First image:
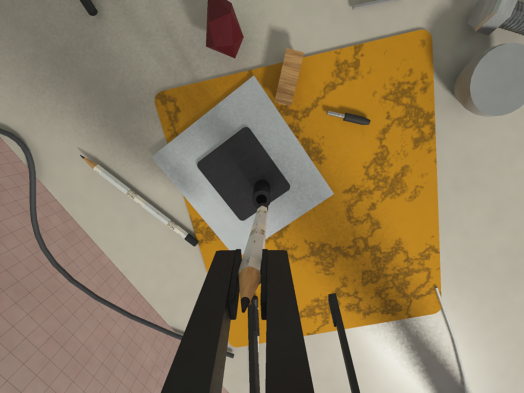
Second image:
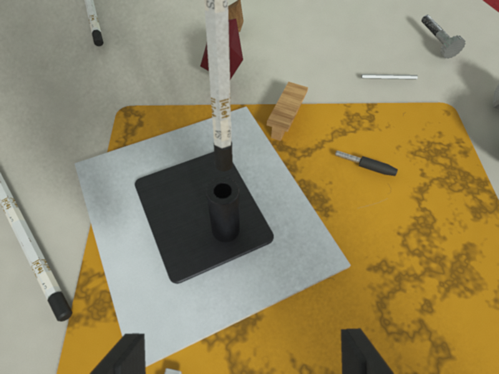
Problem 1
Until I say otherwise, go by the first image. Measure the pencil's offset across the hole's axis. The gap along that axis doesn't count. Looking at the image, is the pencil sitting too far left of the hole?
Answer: No
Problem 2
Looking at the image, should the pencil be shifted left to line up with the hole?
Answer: Yes
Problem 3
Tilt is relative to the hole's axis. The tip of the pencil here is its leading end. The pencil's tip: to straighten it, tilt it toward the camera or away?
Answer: Toward, by 9°.
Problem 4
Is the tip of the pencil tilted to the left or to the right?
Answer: The tip is tilted to the right.
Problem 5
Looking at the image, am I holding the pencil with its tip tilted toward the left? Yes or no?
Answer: No
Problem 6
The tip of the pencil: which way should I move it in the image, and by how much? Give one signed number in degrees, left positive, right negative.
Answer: 2°
